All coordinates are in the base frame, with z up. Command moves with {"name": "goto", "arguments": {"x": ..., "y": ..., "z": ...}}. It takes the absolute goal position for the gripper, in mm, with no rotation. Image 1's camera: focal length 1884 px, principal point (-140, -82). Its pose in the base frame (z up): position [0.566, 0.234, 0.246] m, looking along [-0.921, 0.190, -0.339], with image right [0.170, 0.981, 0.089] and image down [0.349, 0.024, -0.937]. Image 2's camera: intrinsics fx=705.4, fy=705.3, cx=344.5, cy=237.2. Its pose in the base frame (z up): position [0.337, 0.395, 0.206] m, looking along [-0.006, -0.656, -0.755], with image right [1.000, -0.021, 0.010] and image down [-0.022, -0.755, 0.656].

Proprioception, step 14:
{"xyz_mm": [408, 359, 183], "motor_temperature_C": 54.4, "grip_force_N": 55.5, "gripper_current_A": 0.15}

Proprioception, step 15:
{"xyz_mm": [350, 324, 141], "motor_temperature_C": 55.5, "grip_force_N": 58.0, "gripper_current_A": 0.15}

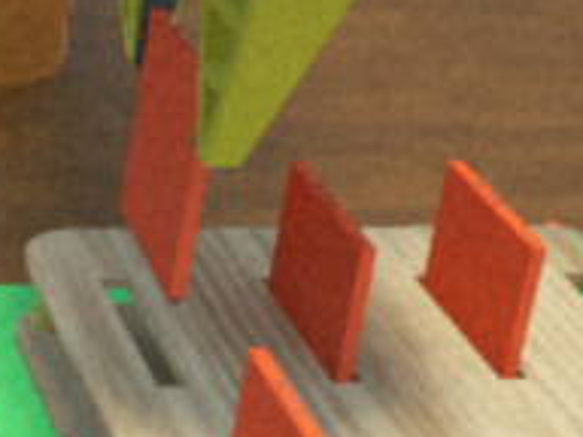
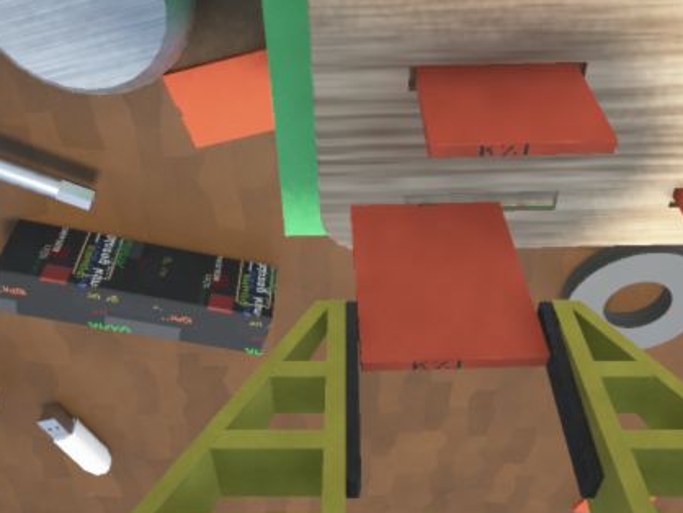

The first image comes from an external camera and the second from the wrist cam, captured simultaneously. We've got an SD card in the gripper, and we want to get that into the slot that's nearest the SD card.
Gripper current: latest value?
0.15 A
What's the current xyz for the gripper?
[350, 324, 141]
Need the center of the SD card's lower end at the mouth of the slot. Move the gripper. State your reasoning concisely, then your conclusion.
Now at [350, 324, 141]
Move by [10, -4, -6]
x: 350 + 10 = 360
y: 324 - 4 = 320
z: 141 - 6 = 135
Final answer: {"name": "goto", "arguments": {"x": 360, "y": 320, "z": 135}}
